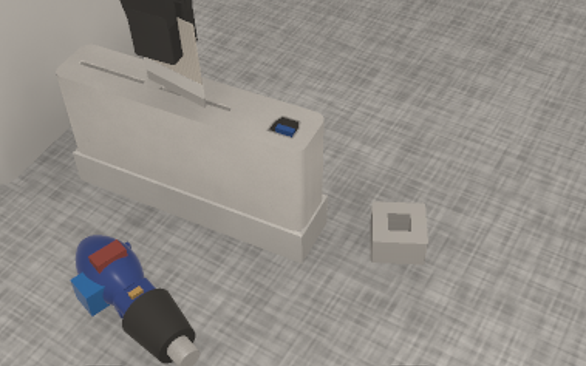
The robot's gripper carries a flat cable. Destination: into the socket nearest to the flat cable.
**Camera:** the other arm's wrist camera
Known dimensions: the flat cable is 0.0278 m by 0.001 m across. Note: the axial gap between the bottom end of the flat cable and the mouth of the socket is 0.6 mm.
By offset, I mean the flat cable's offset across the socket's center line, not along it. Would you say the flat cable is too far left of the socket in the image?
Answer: Yes

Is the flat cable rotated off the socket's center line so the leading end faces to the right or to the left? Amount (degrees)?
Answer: right, 1 deg

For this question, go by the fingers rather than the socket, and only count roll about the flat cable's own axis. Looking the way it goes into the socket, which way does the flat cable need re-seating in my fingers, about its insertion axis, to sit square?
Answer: Counterclockwise

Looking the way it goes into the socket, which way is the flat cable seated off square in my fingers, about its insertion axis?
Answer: Clockwise

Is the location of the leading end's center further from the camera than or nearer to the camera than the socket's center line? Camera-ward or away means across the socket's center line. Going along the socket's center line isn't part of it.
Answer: further

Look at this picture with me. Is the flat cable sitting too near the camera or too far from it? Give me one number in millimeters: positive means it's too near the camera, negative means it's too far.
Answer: -4 mm

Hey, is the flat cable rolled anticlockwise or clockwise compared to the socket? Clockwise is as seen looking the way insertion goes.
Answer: clockwise

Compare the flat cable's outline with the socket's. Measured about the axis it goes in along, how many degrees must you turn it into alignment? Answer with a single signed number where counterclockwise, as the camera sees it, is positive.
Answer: +12 degrees
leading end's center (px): [176, 92]
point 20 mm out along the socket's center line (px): [188, 51]
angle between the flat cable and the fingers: 0 deg
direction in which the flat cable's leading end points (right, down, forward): [0.07, 0.70, 0.72]
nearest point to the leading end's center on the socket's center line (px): [194, 96]
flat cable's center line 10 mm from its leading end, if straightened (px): [173, 69]
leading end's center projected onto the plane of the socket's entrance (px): [176, 93]
